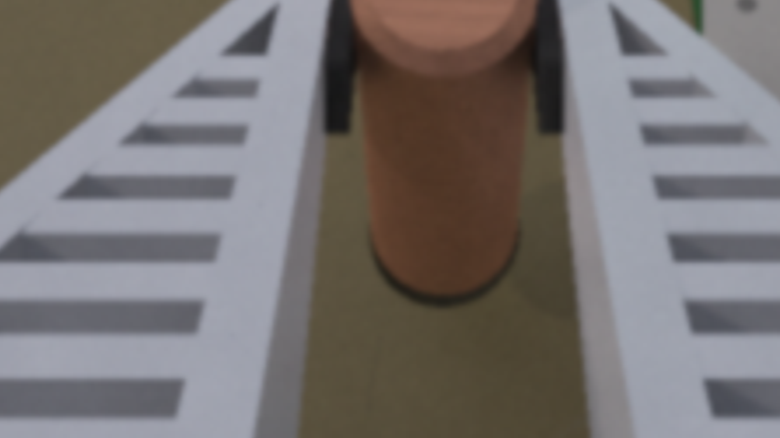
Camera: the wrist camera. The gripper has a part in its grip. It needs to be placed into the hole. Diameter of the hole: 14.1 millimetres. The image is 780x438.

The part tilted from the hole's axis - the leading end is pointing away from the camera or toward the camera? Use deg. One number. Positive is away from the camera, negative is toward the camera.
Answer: -1

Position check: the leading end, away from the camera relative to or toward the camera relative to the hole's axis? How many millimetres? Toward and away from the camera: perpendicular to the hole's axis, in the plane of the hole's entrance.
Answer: 3.4 mm toward

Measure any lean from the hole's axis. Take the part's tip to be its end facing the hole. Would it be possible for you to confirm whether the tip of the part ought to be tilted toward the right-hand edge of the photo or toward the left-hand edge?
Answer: It ought to be tilted toward the right-hand edge.

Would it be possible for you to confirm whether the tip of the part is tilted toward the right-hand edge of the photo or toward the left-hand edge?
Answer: It is tilted toward the left-hand edge.

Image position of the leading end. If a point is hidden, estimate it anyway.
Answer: (444, 227)

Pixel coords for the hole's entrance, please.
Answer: (444, 231)

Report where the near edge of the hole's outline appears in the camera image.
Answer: (468, 303)

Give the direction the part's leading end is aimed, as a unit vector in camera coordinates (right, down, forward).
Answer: [0.00, 0.55, 0.83]

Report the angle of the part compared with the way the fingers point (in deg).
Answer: 50

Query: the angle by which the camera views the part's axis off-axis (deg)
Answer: 20

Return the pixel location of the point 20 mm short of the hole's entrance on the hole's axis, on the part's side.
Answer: (420, 161)

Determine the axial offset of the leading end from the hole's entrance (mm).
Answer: 11.7

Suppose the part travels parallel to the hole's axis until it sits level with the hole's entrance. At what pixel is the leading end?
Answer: (456, 265)

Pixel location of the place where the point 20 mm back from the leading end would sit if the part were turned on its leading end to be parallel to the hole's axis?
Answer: (418, 152)
